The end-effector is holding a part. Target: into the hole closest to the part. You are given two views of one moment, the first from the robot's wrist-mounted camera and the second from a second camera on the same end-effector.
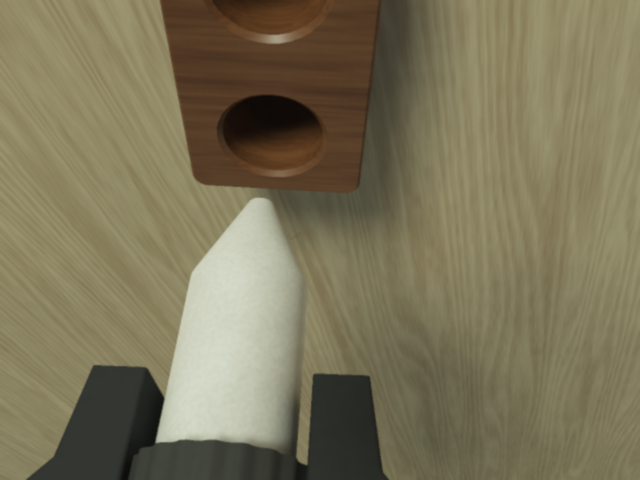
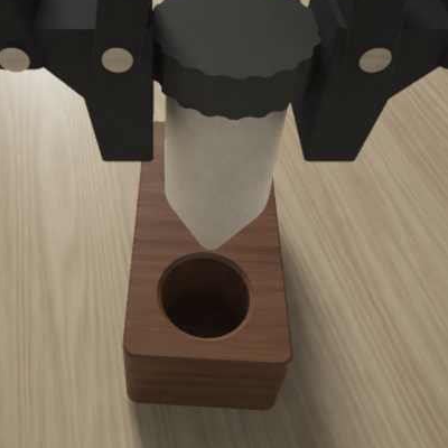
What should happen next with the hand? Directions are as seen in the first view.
Move the part 1.6 mm away from the camera. Then push it straight in.
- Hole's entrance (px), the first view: [272, 138]
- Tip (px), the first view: [261, 206]
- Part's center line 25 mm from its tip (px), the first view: [247, 307]
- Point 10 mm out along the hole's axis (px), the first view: [268, 168]
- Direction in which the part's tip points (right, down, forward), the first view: [0.05, -0.80, 0.60]
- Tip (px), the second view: [210, 239]
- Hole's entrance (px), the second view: [205, 293]
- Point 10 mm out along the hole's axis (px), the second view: [207, 273]
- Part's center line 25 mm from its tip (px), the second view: [217, 173]
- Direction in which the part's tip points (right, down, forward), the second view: [0.00, 0.71, 0.71]
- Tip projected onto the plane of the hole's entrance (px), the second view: [204, 288]
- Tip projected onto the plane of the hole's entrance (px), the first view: [271, 133]
